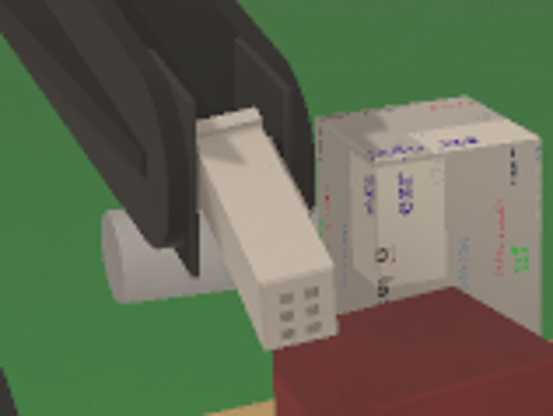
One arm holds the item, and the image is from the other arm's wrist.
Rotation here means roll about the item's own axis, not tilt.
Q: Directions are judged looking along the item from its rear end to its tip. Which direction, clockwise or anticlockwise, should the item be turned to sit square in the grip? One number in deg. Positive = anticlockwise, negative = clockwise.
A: +8
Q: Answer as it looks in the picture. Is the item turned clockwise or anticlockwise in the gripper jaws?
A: anticlockwise
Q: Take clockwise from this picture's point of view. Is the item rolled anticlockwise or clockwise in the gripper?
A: anticlockwise
